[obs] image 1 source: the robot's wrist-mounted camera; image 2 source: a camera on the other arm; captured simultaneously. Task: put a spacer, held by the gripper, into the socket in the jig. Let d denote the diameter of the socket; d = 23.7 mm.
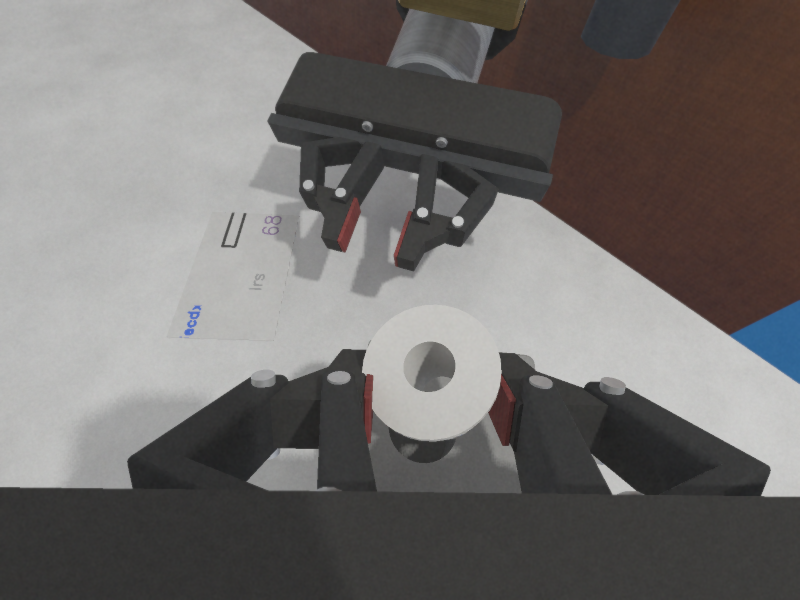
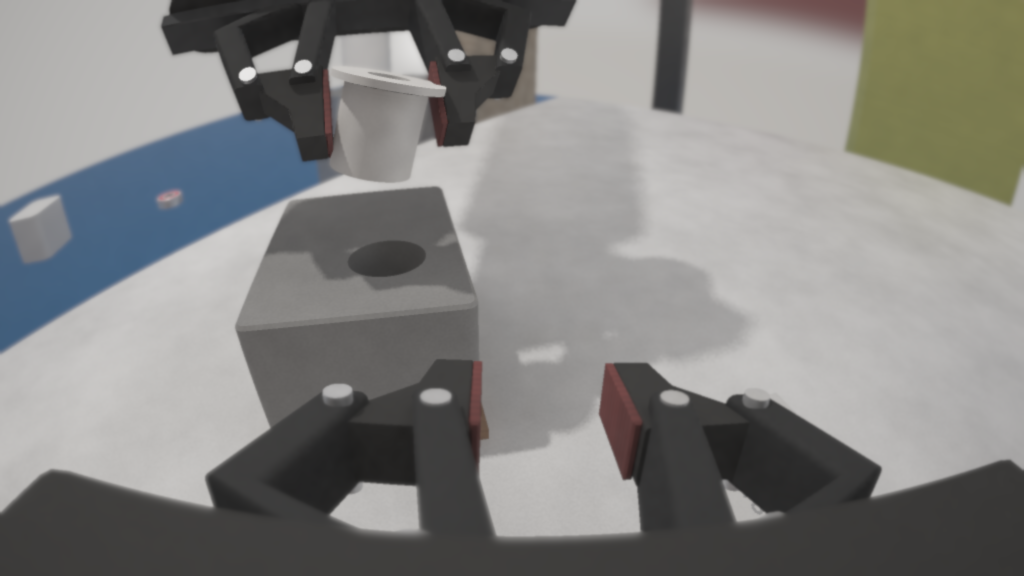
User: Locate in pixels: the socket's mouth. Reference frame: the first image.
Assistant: (423, 425)

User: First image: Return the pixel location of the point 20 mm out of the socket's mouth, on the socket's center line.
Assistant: (430, 411)

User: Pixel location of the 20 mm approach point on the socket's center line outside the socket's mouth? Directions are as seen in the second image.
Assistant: (380, 194)

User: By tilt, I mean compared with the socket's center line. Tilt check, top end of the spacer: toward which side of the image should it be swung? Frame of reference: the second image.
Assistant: Left

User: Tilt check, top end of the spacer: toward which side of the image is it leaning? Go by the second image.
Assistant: Right

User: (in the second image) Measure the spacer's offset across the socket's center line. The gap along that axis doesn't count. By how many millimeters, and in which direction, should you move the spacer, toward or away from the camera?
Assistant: 2.3 mm away from the camera

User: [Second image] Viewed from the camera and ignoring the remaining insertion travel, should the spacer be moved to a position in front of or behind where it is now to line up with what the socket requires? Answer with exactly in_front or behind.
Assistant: behind

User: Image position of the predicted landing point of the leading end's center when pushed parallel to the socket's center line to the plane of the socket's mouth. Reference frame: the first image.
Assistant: (429, 419)

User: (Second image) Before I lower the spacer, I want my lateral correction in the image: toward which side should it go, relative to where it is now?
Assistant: The right.

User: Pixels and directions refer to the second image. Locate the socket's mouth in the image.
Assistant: (386, 257)

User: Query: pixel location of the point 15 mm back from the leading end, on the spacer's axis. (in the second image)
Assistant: (380, 115)

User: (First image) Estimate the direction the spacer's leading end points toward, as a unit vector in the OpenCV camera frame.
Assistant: [0.21, 0.49, 0.84]

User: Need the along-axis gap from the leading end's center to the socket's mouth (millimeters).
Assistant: 28.3 mm

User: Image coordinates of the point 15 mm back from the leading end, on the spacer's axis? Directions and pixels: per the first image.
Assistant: (435, 380)

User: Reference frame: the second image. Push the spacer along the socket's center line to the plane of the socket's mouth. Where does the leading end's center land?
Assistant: (379, 261)

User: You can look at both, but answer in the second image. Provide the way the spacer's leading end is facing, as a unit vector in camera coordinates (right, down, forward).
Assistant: [-0.26, 0.87, 0.42]

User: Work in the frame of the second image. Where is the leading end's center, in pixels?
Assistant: (370, 169)

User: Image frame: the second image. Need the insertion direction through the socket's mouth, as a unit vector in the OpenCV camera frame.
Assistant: [-0.01, 0.86, 0.51]

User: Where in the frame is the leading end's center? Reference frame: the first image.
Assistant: (442, 396)
